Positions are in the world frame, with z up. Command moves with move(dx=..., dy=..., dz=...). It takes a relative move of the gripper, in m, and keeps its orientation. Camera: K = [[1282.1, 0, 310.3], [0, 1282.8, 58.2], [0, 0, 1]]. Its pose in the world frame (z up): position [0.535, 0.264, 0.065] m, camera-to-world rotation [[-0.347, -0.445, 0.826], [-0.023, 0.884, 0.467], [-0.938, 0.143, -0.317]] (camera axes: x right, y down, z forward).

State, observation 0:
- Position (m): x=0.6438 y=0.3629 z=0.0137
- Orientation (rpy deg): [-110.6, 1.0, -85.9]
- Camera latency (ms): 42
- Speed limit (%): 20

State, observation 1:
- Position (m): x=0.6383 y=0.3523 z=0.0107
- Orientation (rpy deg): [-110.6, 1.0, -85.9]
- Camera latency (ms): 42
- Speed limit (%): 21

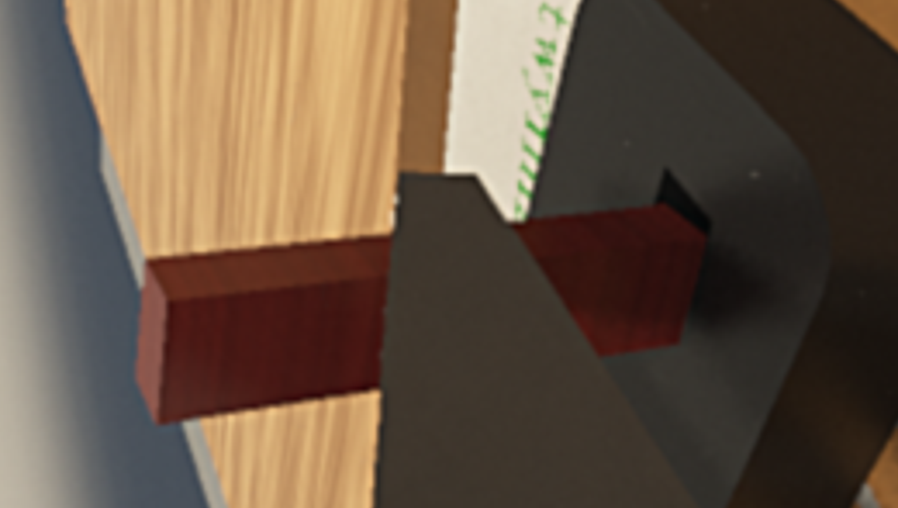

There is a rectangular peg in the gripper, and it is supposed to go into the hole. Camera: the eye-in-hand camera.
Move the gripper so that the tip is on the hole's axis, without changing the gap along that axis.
move(dx=0.0023, dy=-0.0025, dz=0.0000)

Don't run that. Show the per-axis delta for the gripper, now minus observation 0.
x=-0.0055 y=-0.0106 z=-0.0030

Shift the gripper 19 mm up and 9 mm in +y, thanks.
move(dx=0.0000, dy=0.0090, dz=0.0190)
